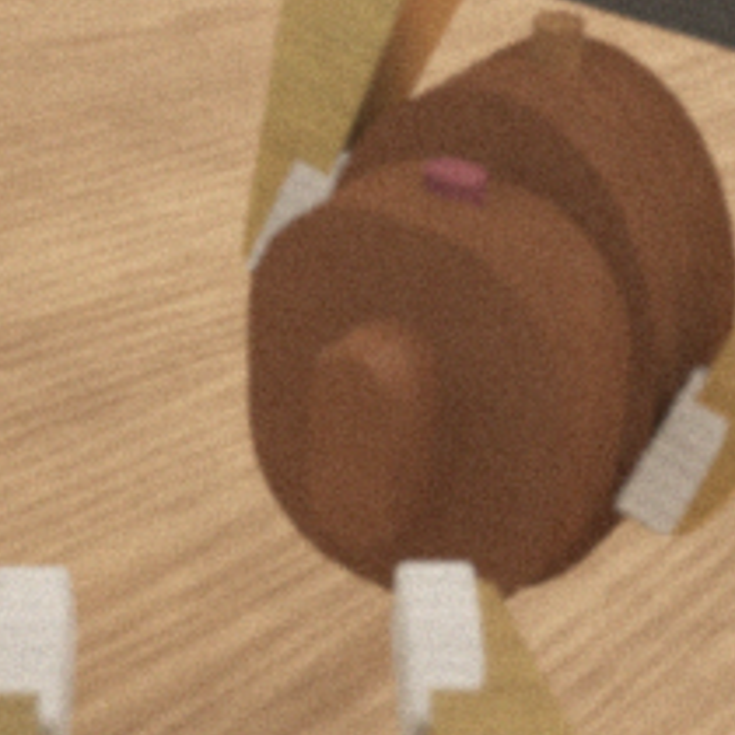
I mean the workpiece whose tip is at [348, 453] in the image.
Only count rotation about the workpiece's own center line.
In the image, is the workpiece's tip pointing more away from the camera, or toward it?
toward

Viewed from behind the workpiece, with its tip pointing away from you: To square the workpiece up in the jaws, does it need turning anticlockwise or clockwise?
anticlockwise
